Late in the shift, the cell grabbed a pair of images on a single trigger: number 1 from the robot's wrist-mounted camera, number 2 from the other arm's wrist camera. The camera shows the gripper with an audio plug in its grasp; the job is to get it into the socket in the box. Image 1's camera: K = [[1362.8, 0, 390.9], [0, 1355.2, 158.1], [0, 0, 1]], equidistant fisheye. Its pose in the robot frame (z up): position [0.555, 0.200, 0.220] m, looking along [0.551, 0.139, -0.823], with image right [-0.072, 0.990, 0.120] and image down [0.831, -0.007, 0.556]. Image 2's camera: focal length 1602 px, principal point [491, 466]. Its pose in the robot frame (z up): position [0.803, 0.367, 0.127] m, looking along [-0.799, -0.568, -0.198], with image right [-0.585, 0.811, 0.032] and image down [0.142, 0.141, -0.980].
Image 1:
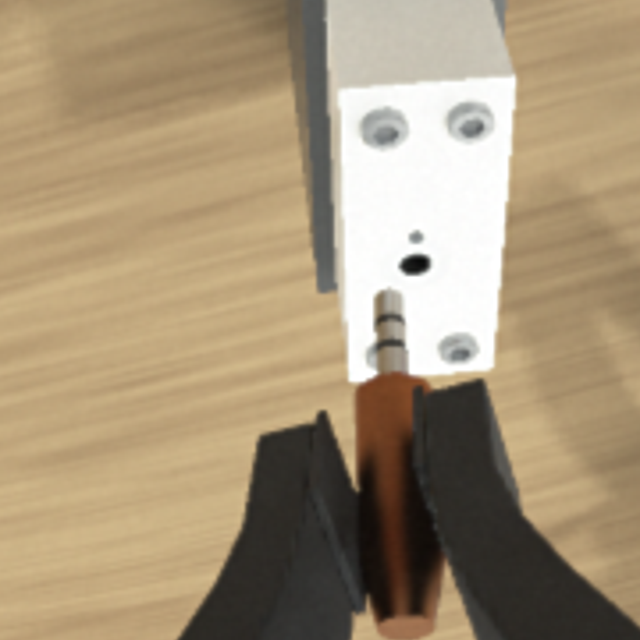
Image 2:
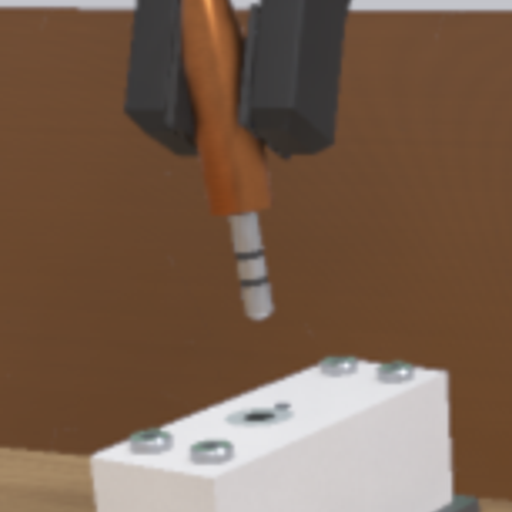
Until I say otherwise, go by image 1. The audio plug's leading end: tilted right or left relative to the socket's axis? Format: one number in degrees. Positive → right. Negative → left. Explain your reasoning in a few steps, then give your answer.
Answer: Leading end at [388, 294]
30 mm back along its center line: [400, 526]
If it were straight, that would be at [425, 519]
The difference has a component of 26.3 px left
At about 10.33 px/mm, that's 26.3 / 10.33 = 2.5 mm
Its tail end leans asin(2.5 / 30) = 5° that way, so its leading end points right
=> 5
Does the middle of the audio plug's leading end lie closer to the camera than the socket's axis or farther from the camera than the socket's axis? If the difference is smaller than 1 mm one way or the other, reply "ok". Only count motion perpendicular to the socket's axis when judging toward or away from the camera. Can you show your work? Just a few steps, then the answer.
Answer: Image 1: leading end at [388, 294], socket at [415, 264]
Image 2: leading end at [260, 316], socket at [259, 417]
Let g be the gap along the axis, d the offset away from image 1's camera, and s the offset to the right in image 1
s ≈ -3.7 mm
In image 1 it looks 2.7 mm out along the axis: 0.73 g + 0.68 d + 0.01 s = 2.7
In image 2 it looks 13.1 mm out along the axis: 0.96 g - 0.23 d - 0.15 s = 13.1
Solving: g = 11.2 mm, d = -8.0 mm
=> Closer
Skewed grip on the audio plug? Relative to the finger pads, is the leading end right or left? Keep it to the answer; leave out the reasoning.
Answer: Right
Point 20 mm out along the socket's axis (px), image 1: [439, 393]
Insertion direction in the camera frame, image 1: [-0.12, -0.66, 0.74]
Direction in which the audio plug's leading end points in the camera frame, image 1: [-0.04, -0.69, 0.72]
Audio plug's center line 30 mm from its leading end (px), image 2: [219, 81]
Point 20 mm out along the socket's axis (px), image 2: [246, 261]
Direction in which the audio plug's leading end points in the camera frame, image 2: [0.13, 0.95, 0.30]
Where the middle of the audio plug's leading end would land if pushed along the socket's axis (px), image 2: [267, 398]
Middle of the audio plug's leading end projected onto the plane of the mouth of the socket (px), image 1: [377, 224]
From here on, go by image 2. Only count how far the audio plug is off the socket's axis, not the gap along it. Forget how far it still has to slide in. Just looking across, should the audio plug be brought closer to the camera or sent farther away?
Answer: closer
